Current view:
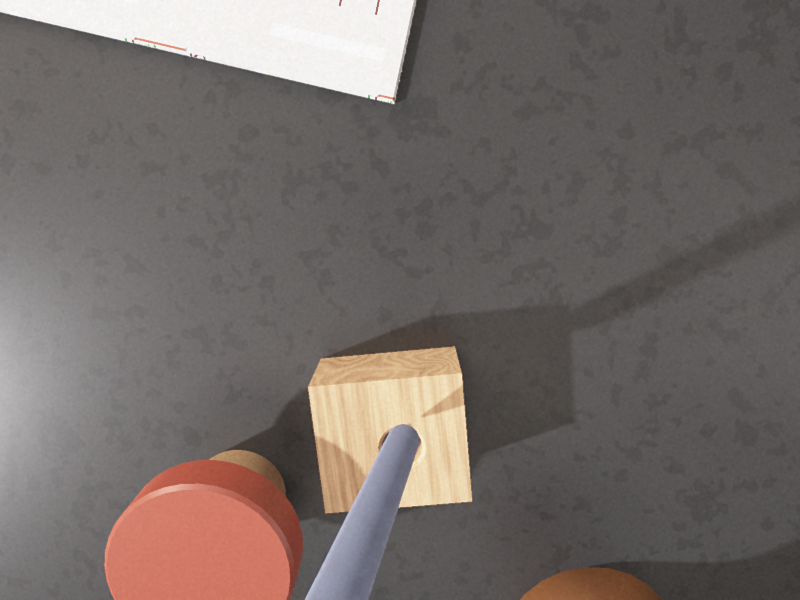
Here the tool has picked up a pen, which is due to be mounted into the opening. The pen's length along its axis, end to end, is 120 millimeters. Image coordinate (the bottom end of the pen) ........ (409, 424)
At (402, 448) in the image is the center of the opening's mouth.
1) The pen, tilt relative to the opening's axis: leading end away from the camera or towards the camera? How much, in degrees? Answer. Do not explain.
6.4° away

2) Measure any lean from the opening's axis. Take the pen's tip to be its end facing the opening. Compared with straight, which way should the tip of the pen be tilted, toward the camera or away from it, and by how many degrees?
Toward the camera, 6.4°

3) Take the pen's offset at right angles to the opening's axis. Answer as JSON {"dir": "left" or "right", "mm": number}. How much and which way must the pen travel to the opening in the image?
{"dir": "left", "mm": 1.9}

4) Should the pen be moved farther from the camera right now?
Yes

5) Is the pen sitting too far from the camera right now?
No

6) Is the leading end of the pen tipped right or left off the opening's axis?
right

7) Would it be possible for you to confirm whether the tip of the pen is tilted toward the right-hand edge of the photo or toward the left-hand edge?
It is tilted toward the right-hand edge.
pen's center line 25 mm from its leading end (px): (394, 460)
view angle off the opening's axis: 25.5°
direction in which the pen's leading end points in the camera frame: [0.14, -0.10, 0.99]
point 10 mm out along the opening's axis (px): (401, 466)
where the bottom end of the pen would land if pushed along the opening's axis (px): (409, 420)
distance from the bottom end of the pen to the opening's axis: 7.6 mm
